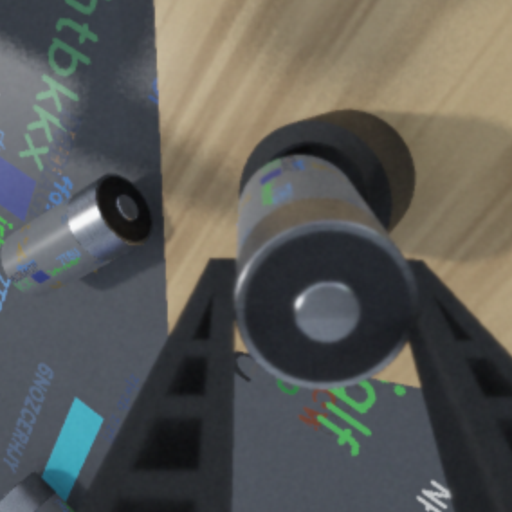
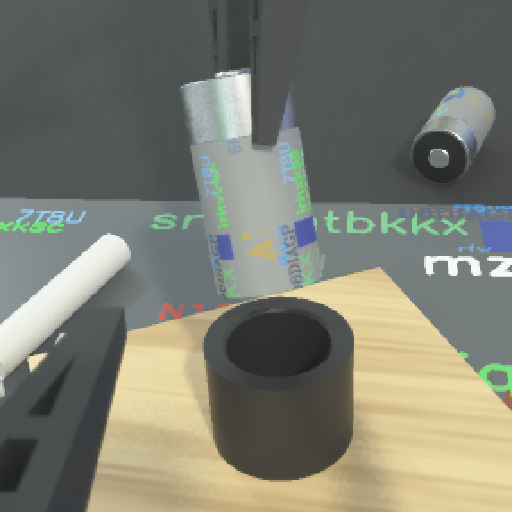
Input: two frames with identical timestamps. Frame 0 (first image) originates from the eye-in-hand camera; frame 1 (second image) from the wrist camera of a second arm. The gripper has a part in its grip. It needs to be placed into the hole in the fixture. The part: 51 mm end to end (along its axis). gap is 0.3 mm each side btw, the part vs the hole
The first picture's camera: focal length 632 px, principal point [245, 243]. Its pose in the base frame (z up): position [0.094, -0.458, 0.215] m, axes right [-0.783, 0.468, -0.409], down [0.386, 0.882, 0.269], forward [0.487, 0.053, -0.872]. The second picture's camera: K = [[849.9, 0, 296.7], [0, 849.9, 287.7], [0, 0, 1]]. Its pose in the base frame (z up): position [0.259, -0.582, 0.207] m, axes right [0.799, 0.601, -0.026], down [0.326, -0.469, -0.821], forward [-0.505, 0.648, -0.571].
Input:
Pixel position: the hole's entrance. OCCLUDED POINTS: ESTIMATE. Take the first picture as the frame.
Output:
[311, 201]

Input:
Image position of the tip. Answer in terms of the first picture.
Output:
[298, 214]

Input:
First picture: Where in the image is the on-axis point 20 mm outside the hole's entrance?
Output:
[281, 221]

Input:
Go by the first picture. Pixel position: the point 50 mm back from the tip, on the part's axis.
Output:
[326, 310]

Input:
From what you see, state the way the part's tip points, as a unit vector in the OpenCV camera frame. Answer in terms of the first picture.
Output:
[0.00, -0.31, 0.95]

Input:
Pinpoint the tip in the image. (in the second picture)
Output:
[270, 285]

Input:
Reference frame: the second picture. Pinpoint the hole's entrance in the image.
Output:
[278, 340]

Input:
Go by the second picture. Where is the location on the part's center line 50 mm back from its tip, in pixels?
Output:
[234, 77]

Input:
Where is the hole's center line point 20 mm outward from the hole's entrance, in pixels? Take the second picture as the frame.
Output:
[275, 274]

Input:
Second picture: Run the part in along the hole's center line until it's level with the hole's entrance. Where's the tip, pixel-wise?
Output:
[273, 336]

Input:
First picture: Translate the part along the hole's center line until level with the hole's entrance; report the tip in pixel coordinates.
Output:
[320, 199]

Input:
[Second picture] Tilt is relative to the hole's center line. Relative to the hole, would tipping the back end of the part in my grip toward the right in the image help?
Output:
Yes

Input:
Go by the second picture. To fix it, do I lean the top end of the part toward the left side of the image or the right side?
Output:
Right side

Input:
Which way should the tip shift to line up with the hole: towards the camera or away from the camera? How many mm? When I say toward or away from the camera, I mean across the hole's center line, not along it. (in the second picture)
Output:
towards, 1.8 mm

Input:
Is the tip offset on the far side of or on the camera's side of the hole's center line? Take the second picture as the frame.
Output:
far side

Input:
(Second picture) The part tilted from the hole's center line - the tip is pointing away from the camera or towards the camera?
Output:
towards

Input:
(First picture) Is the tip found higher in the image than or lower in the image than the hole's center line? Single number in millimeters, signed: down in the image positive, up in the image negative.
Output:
-0.7

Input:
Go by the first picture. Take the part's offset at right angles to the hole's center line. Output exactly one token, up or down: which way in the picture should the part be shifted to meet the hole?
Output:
down
